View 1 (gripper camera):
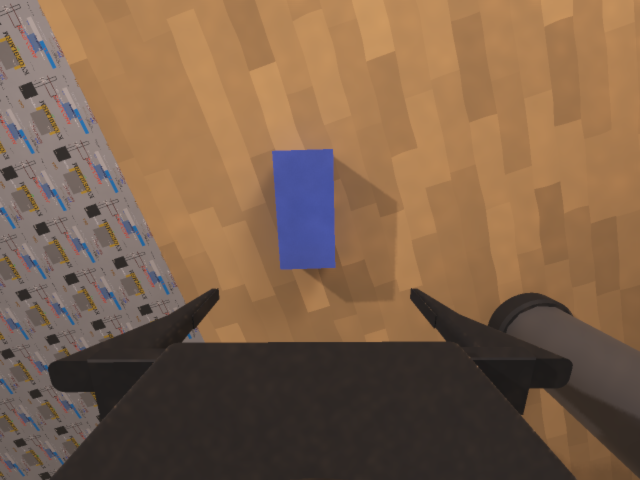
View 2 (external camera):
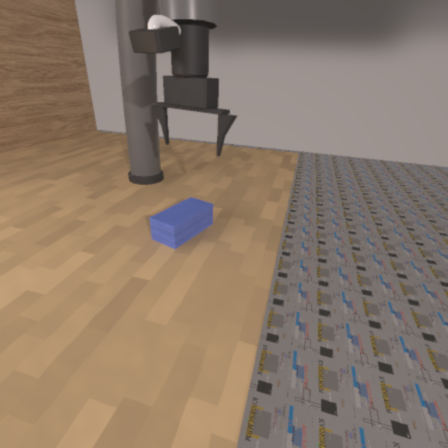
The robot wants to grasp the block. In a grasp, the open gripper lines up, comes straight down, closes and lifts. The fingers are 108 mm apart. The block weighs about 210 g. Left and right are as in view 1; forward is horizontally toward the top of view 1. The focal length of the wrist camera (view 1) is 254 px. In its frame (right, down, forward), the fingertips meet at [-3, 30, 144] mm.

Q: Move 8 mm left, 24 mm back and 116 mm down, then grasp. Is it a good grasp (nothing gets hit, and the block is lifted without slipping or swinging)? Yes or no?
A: No
